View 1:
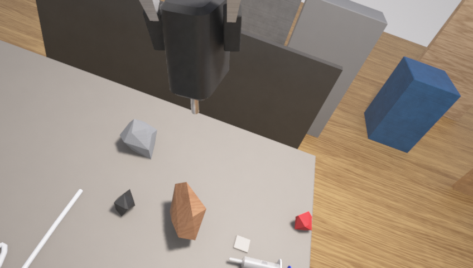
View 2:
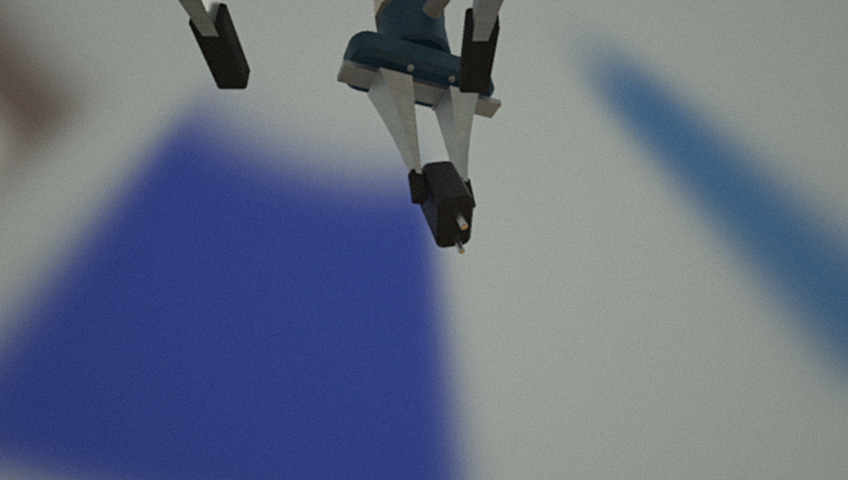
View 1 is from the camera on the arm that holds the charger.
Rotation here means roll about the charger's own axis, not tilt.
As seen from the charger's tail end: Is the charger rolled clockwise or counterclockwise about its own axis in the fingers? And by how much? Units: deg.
clockwise, 19°
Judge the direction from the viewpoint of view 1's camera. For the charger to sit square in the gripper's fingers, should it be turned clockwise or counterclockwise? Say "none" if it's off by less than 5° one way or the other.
counterclockwise
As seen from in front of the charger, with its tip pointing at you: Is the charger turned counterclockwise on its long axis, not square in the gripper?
yes
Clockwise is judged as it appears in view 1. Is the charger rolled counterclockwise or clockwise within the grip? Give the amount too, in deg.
clockwise, 19°
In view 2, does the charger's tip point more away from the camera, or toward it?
toward
